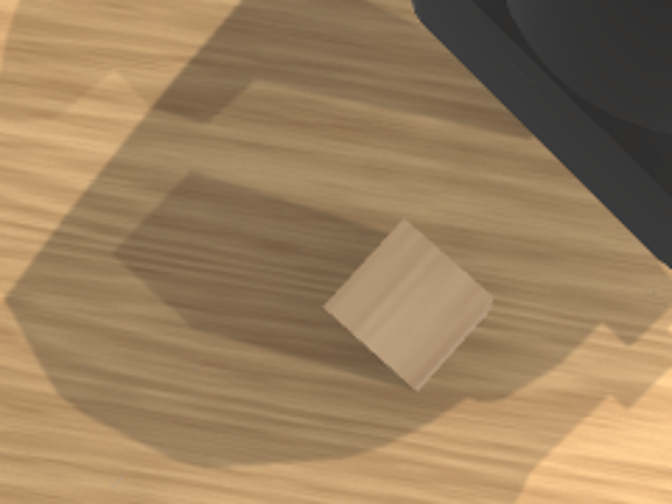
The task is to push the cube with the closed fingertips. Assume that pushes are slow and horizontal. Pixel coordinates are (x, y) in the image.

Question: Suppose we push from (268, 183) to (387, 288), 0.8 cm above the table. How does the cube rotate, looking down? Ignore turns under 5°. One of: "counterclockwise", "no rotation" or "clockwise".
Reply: no rotation
